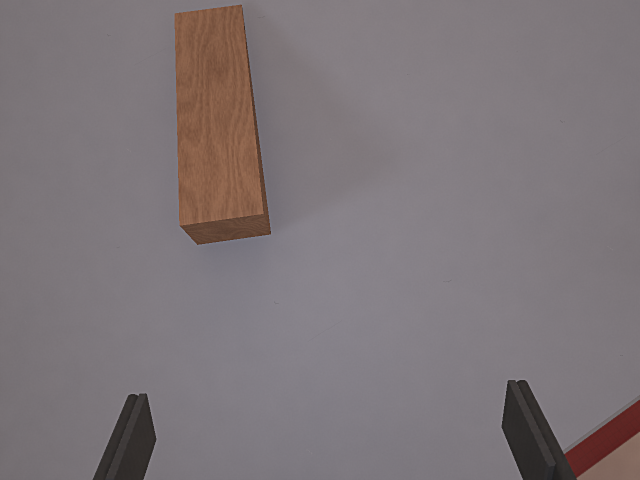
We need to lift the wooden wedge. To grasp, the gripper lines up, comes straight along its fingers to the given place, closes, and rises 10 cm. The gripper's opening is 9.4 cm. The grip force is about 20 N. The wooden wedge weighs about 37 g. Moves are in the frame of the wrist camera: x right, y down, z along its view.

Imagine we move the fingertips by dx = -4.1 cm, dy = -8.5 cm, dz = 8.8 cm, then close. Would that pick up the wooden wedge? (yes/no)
yes

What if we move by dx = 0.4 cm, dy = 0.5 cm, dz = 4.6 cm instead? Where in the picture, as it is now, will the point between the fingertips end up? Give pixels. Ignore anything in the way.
(338, 385)

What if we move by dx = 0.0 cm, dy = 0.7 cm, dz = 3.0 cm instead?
(326, 403)

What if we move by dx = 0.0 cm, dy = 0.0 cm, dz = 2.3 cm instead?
(326, 387)
